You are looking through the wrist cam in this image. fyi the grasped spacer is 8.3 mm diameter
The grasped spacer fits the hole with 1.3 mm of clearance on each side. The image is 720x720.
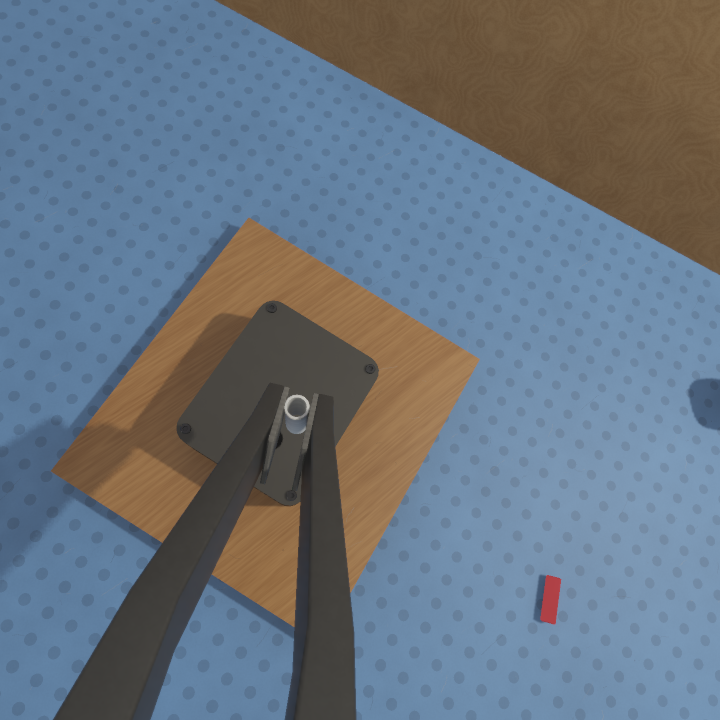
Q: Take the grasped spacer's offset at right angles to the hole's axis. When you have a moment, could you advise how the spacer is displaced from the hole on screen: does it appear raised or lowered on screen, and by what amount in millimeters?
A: Lowered, 1.9 mm
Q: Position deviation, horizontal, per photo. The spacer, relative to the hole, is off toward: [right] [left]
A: Right
